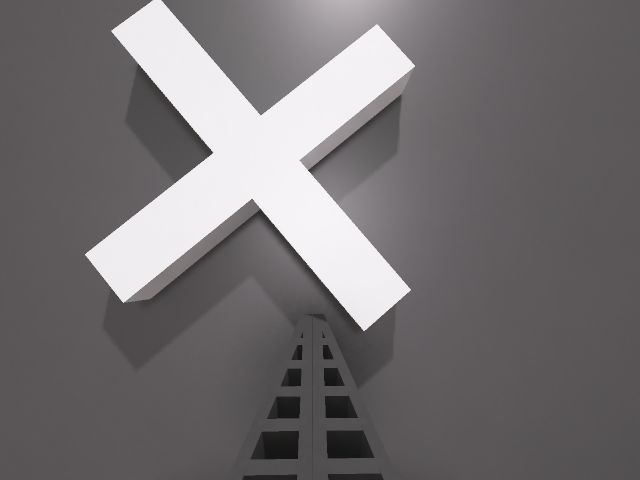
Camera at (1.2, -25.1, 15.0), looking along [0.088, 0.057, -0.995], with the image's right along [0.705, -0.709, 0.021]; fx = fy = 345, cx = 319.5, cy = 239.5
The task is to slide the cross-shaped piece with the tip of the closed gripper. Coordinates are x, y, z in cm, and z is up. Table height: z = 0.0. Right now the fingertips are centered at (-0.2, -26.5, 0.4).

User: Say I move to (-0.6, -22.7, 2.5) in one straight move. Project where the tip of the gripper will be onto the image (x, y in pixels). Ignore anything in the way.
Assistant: (231, 265)

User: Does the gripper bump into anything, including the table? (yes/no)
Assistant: no
